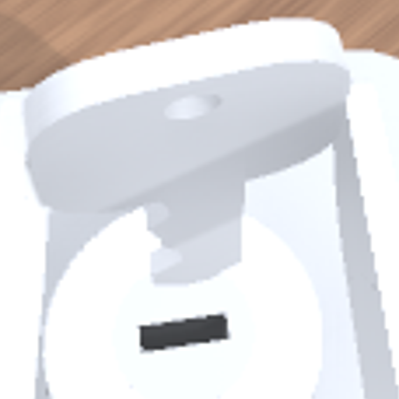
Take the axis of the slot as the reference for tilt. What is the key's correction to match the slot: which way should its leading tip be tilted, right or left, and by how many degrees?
Left, 1.7 degrees
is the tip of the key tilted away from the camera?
yes
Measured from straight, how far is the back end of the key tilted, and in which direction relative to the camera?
6.1°, toward the camera
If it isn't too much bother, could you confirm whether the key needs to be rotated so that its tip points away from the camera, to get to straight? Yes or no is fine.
No
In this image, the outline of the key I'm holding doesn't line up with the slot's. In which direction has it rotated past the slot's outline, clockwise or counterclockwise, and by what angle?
Counterclockwise, 4.4°.
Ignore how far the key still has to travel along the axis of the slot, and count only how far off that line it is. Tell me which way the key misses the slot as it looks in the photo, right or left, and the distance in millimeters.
Right, 0.6 millimeters
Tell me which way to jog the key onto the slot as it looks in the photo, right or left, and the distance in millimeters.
Left, 0.6 millimeters
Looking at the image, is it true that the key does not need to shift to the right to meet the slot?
Yes
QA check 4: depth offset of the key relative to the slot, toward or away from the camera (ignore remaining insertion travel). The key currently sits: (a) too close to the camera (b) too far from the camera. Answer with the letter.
b
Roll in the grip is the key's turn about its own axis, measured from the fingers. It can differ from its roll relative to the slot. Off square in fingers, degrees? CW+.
-9.6°
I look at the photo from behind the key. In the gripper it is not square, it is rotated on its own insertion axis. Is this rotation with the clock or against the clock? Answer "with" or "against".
against
